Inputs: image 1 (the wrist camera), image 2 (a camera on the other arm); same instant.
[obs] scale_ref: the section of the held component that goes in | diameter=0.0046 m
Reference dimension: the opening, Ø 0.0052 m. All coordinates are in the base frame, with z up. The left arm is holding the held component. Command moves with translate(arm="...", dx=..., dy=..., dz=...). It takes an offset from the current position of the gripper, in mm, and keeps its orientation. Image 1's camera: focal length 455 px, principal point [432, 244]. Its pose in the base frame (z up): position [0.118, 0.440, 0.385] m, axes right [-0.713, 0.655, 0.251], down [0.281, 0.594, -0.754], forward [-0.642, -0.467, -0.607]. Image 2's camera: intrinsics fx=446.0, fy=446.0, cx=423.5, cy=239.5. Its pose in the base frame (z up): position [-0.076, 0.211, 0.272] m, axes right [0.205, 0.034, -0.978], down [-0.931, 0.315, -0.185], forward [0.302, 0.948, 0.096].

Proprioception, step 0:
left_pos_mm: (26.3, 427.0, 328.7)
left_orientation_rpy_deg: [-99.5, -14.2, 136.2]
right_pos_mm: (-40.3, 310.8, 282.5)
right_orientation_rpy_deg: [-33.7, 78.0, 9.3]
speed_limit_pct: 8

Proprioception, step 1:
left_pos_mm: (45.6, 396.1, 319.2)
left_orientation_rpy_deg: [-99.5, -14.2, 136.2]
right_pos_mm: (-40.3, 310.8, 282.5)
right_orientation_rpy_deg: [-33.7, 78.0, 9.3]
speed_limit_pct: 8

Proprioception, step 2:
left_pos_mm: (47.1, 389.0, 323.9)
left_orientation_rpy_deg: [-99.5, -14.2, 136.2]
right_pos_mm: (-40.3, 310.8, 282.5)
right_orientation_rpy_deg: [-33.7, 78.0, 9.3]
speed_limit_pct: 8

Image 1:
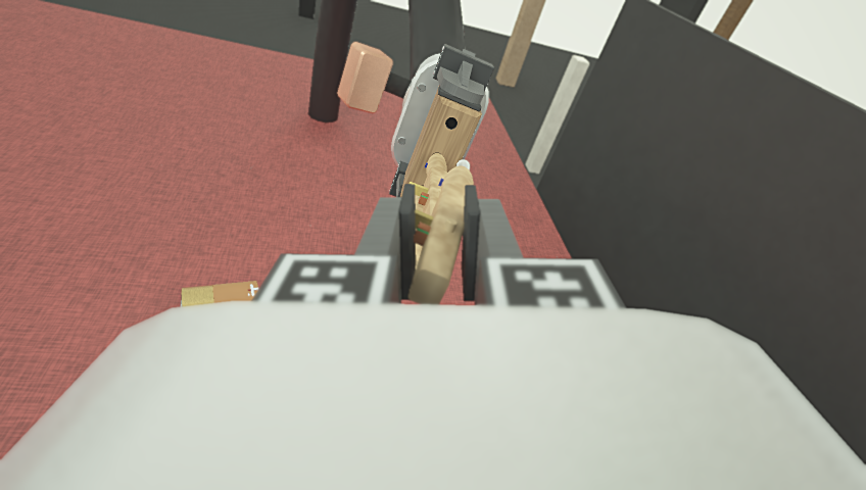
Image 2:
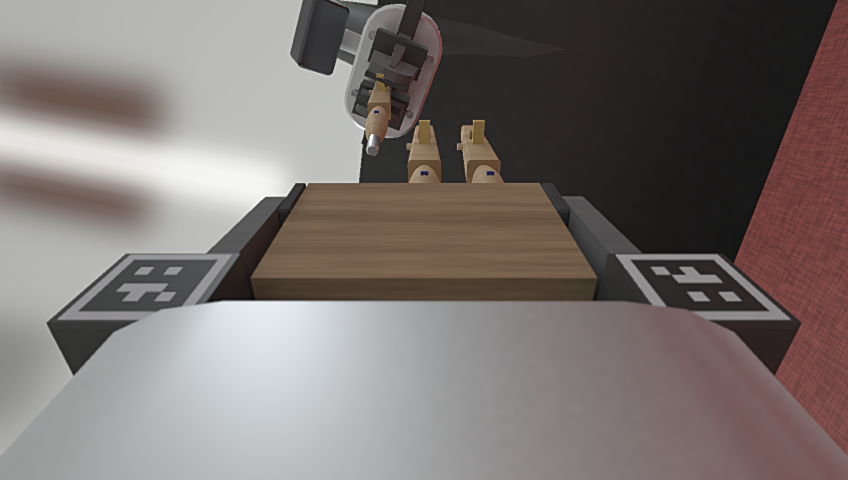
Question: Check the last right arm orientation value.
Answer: [-33.7, 78.0, 9.3]

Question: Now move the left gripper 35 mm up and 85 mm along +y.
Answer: translate(arm="left", dx=0.0, dy=85.0, dz=35.0)

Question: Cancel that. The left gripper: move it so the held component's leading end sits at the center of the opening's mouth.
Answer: translate(arm="left", dx=-41.7, dy=-44.0, dz=-11.5)
